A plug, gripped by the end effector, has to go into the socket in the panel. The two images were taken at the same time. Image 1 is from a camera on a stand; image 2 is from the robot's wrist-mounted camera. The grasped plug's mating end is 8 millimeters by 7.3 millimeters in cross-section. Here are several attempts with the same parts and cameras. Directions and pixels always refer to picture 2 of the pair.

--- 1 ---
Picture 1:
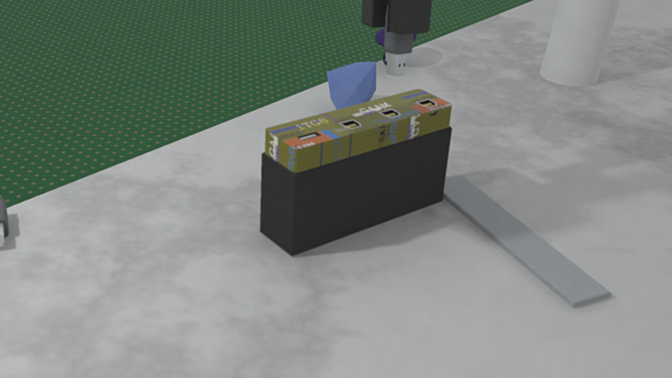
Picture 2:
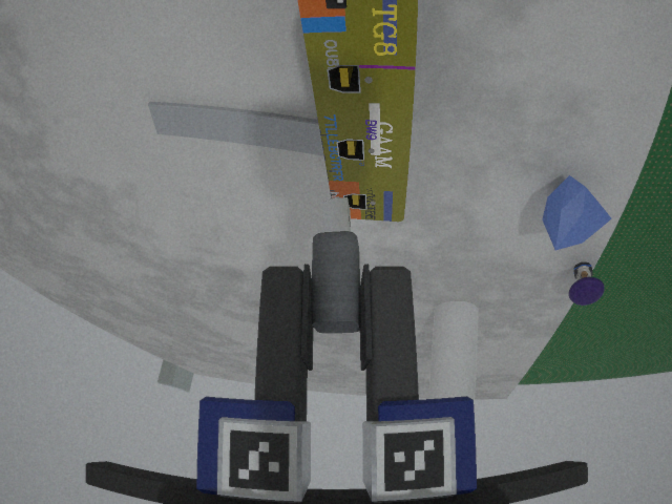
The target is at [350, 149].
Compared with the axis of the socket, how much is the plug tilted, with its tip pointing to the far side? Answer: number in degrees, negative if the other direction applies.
-3

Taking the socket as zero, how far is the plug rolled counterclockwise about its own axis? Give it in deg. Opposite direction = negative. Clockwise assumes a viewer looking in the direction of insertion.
2

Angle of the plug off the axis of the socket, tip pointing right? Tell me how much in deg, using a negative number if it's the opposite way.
-8

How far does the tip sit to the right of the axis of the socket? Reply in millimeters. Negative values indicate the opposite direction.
-1
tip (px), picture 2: [336, 205]
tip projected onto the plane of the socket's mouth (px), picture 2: [346, 149]
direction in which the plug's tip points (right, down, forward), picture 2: [0.00, -0.90, 0.43]

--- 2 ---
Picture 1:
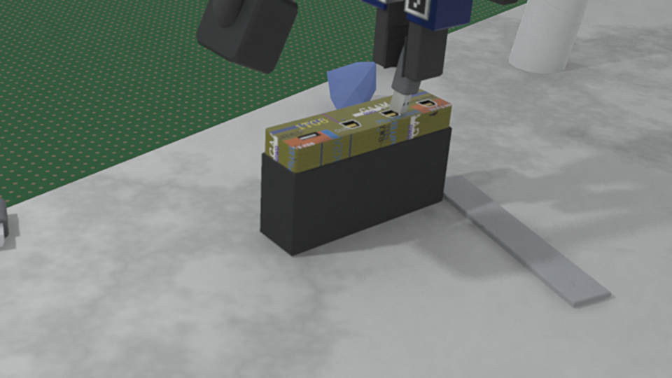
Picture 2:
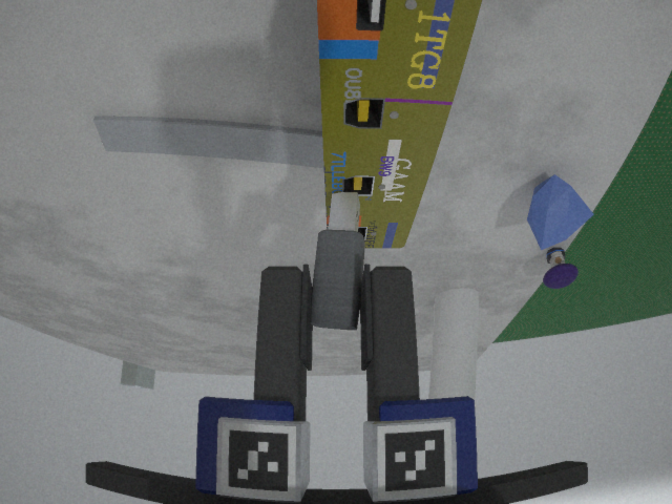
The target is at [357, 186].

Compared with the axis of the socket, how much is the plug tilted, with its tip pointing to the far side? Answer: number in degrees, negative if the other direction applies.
-9

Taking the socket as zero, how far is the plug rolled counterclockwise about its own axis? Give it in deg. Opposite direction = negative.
8

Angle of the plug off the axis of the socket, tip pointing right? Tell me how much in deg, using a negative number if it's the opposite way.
6

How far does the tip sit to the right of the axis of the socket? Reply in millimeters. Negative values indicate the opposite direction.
-3
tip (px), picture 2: [346, 197]
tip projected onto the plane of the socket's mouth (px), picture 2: [346, 190]
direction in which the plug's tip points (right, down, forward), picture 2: [0.09, -0.95, 0.29]

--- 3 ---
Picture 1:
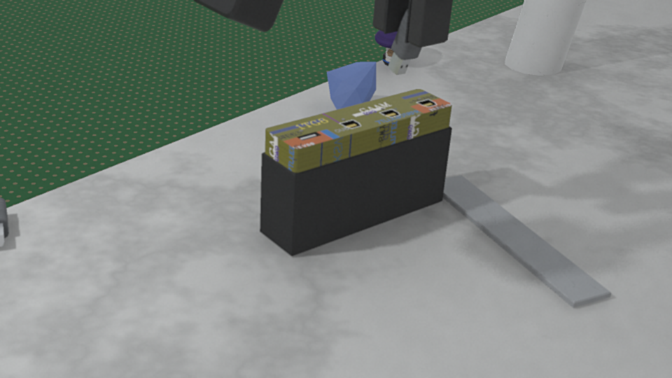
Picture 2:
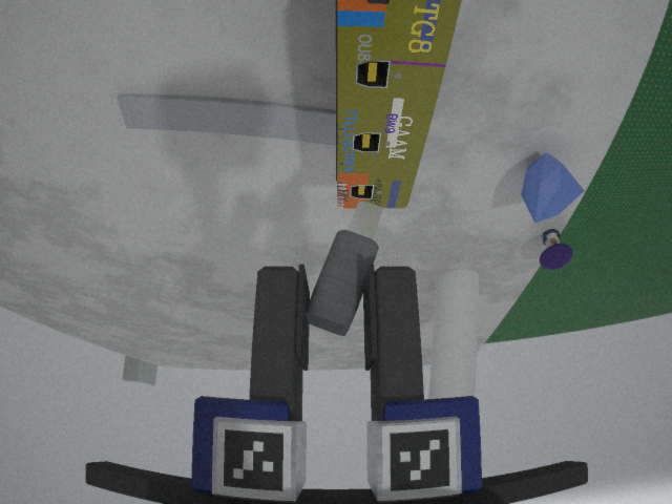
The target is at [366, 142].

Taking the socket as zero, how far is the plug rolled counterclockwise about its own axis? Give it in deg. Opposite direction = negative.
-5

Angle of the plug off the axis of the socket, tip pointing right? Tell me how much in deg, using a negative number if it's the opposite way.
20

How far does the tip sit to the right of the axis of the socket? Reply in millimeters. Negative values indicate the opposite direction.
0
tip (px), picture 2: [369, 209]
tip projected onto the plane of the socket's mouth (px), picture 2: [365, 146]
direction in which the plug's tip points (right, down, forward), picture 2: [0.34, -0.85, 0.41]

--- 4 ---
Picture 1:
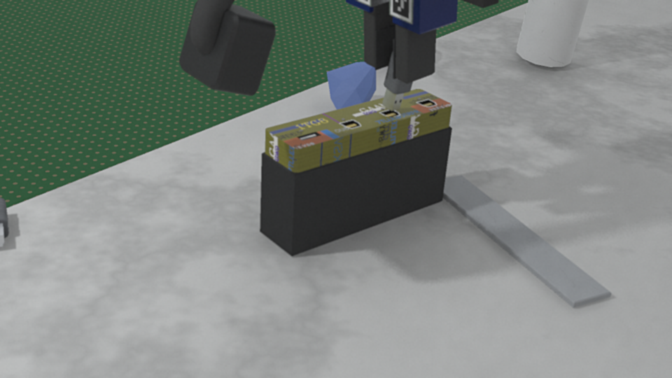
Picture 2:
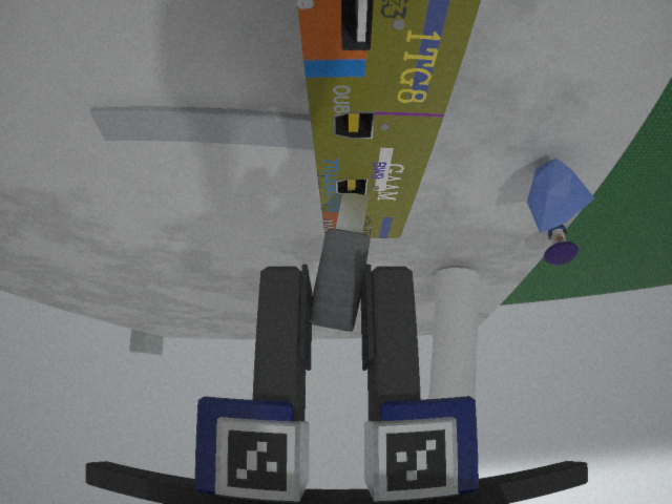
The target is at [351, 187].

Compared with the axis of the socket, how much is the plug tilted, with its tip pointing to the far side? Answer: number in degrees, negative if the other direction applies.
-2

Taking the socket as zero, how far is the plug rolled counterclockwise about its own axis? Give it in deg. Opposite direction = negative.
-1

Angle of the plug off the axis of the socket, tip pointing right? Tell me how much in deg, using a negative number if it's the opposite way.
11

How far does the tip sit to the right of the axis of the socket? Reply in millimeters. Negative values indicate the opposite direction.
1
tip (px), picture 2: [355, 199]
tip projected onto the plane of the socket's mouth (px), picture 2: [355, 189]
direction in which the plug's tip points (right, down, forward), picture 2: [0.18, -0.94, 0.29]

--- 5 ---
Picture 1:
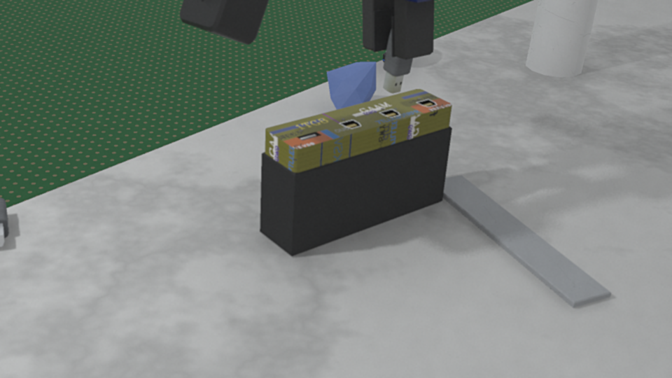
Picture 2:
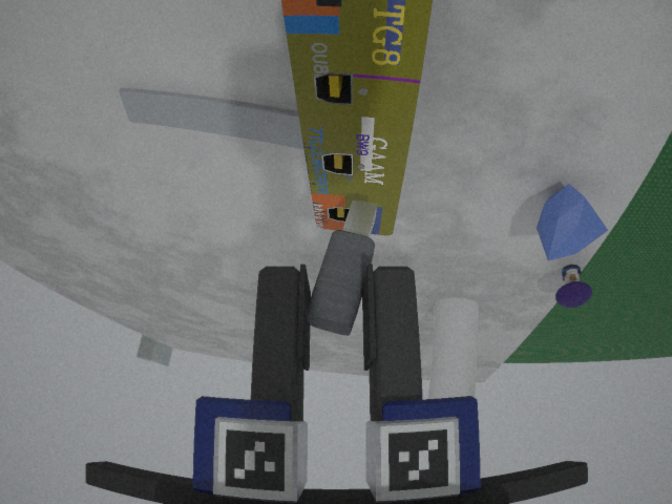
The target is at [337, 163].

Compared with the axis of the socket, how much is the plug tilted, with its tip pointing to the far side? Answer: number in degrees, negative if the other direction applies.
0

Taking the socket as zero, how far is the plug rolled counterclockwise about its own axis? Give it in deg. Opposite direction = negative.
-1

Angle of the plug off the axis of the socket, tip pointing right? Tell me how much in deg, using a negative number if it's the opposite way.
8

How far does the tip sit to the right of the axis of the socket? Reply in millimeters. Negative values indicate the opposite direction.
9
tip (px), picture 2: [364, 208]
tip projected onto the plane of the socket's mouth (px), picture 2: [367, 183]
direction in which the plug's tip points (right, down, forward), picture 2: [0.28, -0.87, 0.41]

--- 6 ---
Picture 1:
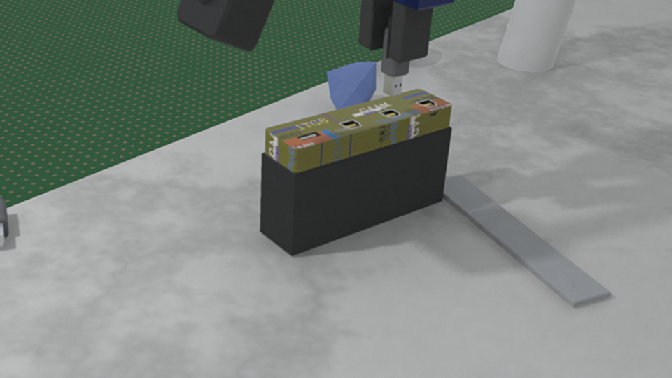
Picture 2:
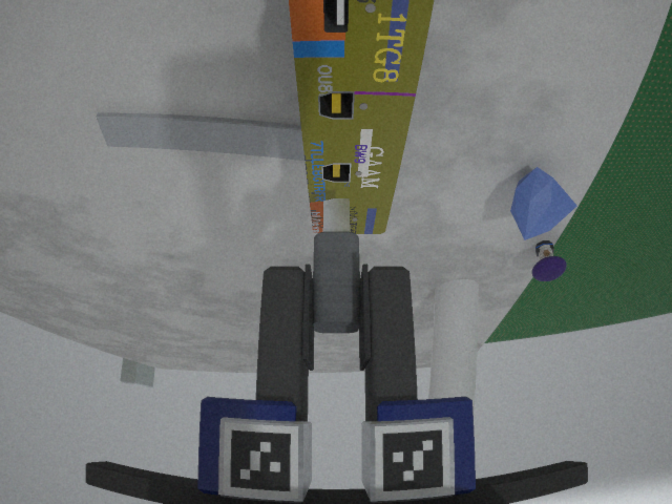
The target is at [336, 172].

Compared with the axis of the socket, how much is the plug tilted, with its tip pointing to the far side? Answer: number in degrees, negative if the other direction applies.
0

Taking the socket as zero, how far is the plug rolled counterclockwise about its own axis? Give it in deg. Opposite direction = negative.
0

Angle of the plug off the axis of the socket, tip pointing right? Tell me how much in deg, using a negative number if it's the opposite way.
0

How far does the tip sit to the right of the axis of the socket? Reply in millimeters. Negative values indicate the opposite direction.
0
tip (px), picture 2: [336, 205]
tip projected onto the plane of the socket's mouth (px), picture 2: [336, 172]
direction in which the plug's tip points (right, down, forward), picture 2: [0.00, -0.90, 0.43]
